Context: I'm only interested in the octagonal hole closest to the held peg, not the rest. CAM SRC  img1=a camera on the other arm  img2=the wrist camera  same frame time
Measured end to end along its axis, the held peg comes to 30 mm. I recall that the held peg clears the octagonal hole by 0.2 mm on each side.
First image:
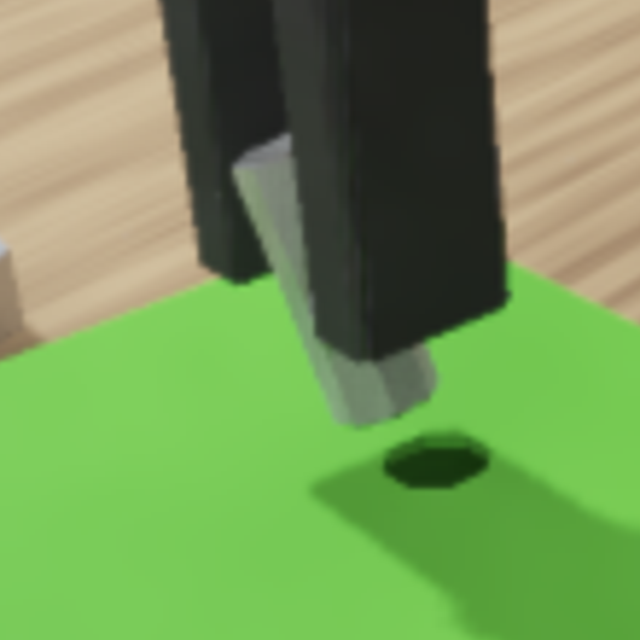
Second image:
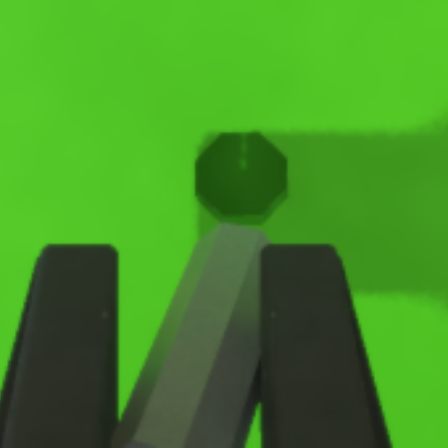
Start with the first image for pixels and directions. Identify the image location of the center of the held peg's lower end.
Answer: x=389, y=406
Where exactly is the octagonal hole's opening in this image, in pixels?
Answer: x=437, y=459
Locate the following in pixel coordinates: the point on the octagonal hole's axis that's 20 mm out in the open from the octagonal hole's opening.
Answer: x=420, y=295
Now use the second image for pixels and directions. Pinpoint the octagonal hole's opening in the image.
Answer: x=241, y=178
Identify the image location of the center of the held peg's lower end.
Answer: x=243, y=267
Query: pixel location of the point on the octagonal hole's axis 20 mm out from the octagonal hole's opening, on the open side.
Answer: x=250, y=290
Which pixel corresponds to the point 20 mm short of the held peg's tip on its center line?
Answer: x=189, y=415
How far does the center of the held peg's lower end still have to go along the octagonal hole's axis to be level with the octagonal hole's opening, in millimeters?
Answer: 8.7 mm
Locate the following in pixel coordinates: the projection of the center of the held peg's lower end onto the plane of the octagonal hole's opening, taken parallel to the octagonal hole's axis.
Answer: x=240, y=220
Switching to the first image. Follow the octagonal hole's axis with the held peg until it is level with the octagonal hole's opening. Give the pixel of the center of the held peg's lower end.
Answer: x=397, y=476
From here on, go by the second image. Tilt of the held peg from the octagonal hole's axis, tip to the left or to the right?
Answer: right
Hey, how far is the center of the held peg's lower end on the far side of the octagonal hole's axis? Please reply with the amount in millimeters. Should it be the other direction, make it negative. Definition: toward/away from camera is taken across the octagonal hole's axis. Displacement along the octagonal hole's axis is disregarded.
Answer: +5.1
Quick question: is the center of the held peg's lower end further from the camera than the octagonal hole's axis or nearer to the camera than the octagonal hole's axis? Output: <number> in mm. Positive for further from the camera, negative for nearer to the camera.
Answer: +5.1
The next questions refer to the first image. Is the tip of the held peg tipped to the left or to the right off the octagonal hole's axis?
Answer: right
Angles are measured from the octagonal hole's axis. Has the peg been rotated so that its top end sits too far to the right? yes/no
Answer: no
